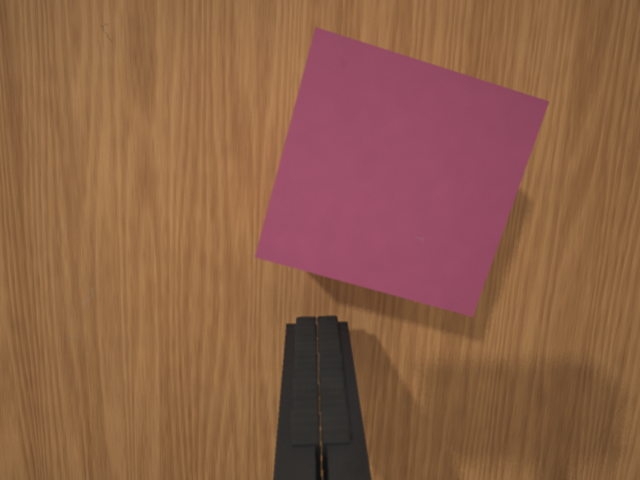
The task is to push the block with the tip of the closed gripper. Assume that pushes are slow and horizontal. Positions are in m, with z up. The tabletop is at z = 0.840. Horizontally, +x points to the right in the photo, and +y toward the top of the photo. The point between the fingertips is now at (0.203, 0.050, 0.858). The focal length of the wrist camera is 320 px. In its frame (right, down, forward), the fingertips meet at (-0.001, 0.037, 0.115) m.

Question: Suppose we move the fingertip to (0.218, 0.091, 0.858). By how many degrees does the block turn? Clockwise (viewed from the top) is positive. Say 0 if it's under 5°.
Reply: 0

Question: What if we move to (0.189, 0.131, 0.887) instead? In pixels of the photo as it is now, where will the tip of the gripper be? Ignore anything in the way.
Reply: (261, 75)

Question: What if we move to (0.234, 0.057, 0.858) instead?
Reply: (404, 326)

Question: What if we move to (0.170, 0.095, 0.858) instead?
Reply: (221, 220)

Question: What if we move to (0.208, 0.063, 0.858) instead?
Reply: (333, 310)
